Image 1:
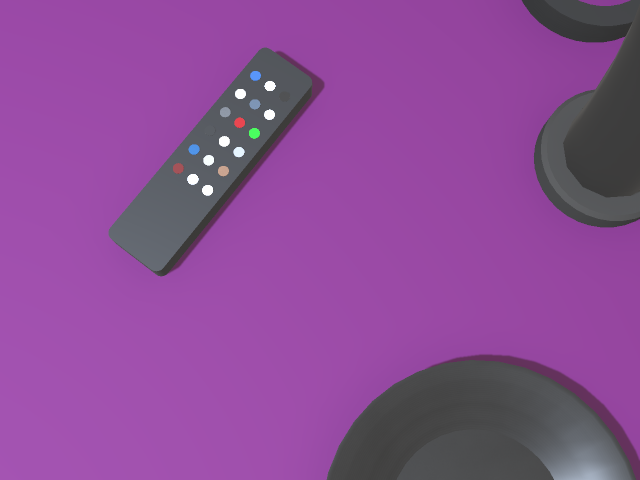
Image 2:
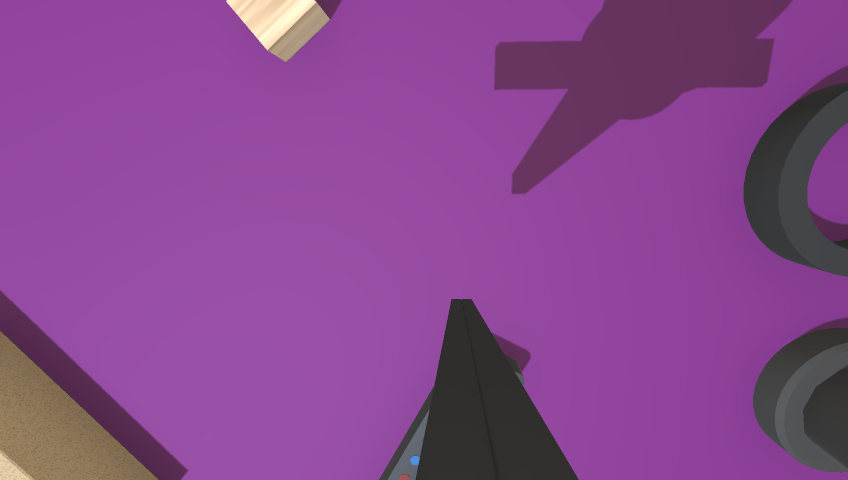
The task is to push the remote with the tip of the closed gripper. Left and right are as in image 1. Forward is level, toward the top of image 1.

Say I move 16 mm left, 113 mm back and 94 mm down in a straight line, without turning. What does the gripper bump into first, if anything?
The remote
